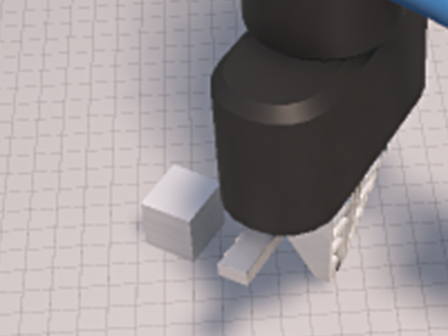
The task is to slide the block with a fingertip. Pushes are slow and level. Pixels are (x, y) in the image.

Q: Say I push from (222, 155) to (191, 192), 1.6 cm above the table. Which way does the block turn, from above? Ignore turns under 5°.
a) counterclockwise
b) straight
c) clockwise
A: b
